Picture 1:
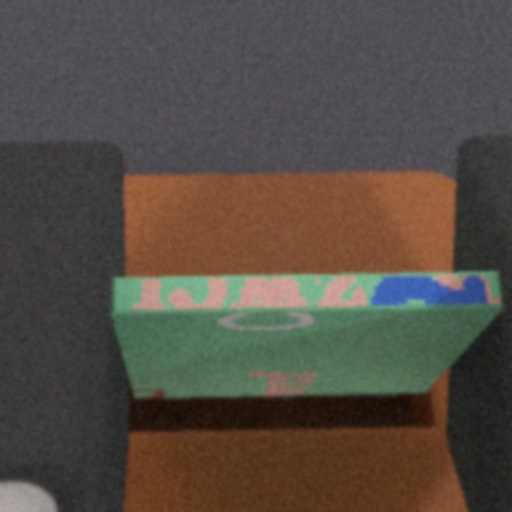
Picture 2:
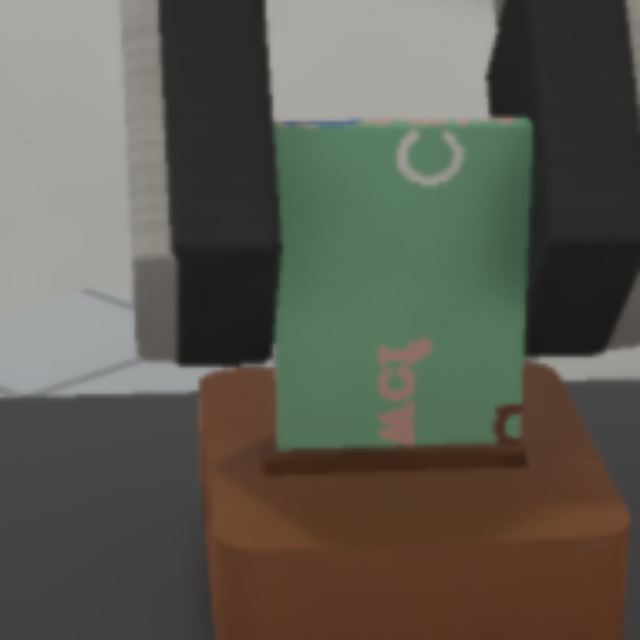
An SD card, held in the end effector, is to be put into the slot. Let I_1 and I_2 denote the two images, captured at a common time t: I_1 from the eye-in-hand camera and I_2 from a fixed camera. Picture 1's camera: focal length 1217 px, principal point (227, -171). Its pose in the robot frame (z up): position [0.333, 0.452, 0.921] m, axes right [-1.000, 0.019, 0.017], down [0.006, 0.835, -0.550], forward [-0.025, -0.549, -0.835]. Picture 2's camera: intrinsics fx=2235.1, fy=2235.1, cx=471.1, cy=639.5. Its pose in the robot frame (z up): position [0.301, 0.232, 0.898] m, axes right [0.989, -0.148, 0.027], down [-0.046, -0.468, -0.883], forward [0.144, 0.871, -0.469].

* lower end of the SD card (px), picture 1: (280, 381)
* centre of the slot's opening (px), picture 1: (278, 400)
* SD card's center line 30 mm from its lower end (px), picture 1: (305, 299)
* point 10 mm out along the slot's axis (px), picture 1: (285, 380)
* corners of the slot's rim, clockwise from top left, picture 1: (123, 375), (430, 370), (436, 426), (122, 432)
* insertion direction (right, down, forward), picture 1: [-0.02, 0.55, 0.84]
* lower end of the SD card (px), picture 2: (398, 442)
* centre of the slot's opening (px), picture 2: (397, 460)
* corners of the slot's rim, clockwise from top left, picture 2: (264, 456), (523, 447), (530, 464), (267, 474)
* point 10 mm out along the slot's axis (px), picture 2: (398, 366)
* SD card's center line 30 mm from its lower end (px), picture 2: (402, 143)
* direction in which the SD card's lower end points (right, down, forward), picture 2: [-0.03, 0.88, 0.47]
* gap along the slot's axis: 2.4 mm
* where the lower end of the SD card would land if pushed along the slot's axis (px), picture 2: (398, 465)
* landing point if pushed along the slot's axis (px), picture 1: (278, 386)

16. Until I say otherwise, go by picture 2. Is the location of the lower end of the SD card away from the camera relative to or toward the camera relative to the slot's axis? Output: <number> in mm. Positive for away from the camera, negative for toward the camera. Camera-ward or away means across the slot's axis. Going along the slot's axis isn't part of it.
-1.1
